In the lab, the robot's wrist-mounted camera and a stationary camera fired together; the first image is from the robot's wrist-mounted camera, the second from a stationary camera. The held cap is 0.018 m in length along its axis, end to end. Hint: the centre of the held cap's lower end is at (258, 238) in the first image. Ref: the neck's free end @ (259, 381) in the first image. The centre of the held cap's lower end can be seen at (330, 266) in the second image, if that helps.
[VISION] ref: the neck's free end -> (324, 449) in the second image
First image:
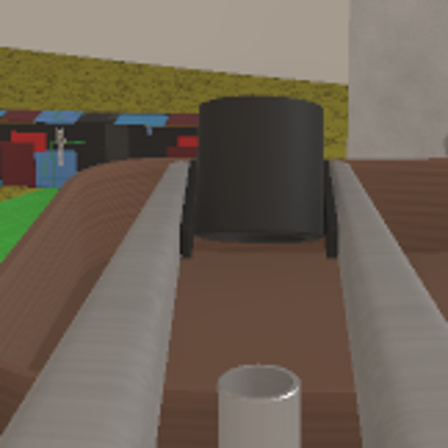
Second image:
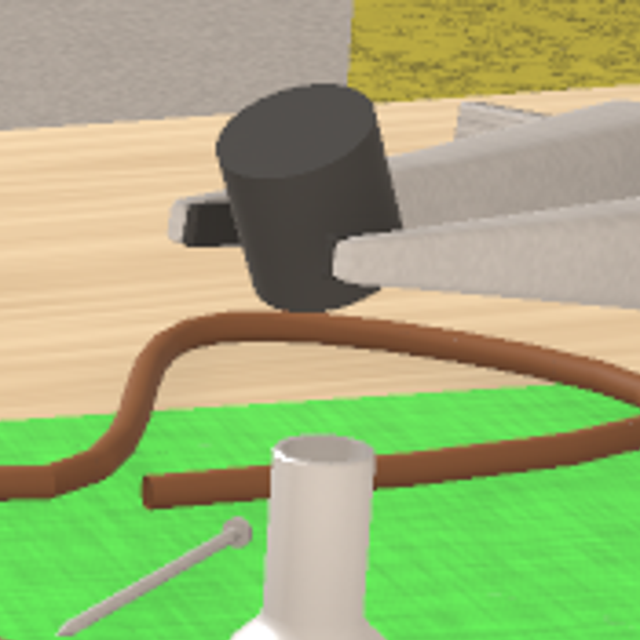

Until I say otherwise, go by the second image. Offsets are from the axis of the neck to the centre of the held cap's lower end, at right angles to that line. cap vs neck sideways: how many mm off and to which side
0.7 mm, left

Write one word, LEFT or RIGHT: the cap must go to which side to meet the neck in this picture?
RIGHT

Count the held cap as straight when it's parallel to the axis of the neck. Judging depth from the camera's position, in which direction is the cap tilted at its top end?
Toward the camera's position

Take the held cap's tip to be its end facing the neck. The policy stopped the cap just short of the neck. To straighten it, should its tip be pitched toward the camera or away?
Its tip should be pitched toward the camera.

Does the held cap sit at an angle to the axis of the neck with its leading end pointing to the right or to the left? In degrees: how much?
right, 15.1°

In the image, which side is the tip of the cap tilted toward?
Right
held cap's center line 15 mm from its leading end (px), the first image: (260, 130)
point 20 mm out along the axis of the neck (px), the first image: (259, 251)
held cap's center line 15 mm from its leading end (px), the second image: (301, 153)
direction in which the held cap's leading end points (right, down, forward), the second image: [0.30, 0.69, 0.66]
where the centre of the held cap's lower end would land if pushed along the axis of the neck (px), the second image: (317, 452)
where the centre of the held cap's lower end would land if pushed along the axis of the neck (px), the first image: (258, 377)
